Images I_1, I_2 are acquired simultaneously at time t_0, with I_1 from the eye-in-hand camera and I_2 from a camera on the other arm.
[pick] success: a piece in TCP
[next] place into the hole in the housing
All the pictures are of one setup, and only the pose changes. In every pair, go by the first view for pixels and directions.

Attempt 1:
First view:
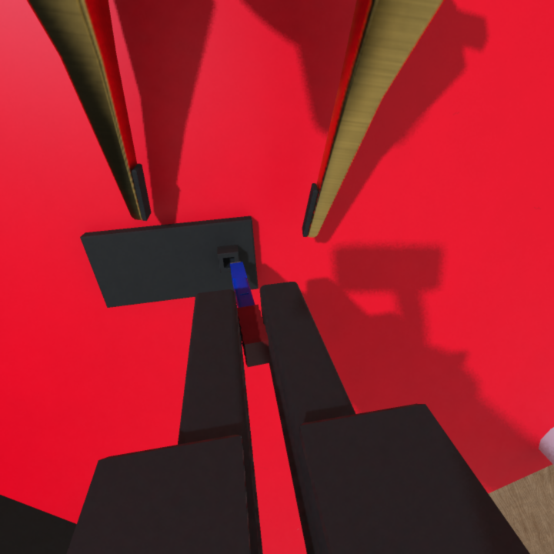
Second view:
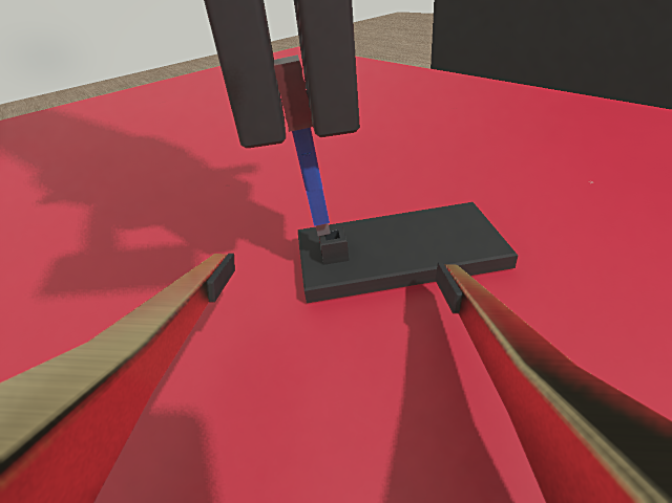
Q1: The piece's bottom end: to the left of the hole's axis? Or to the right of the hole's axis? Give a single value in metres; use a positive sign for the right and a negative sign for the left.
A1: 0.0028

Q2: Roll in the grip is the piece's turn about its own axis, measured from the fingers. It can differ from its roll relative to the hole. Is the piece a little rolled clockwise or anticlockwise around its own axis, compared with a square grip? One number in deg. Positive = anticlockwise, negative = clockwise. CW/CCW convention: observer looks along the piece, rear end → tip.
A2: 0
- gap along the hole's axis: 0.0008 m

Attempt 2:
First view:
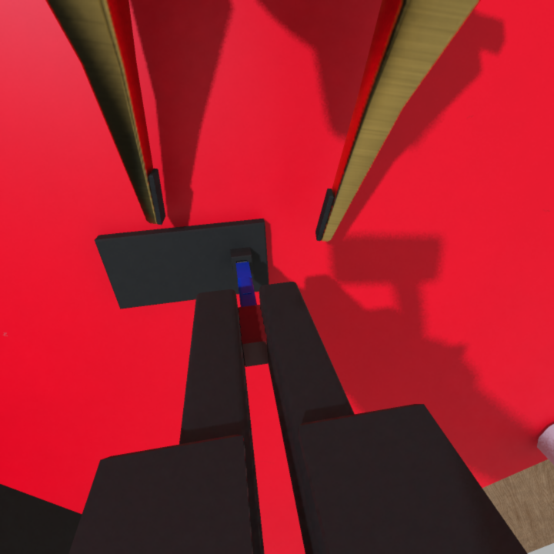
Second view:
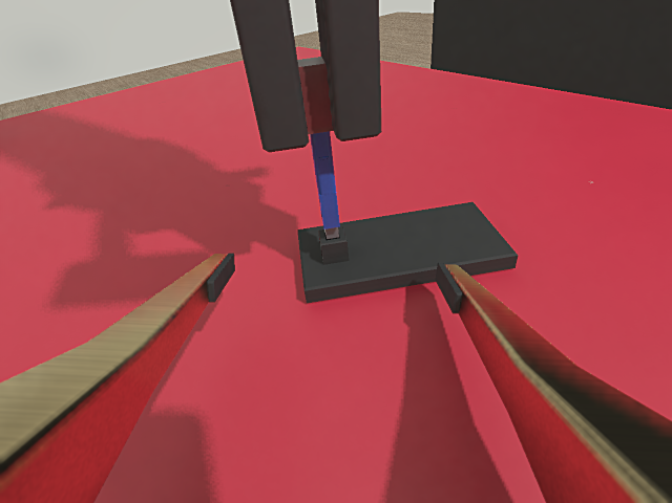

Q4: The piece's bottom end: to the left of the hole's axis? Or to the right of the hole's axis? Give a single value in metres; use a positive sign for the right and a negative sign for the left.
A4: 0.0000

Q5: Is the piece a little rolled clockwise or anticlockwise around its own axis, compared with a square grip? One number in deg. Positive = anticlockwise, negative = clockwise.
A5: 0
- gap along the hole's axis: 0.0002 m
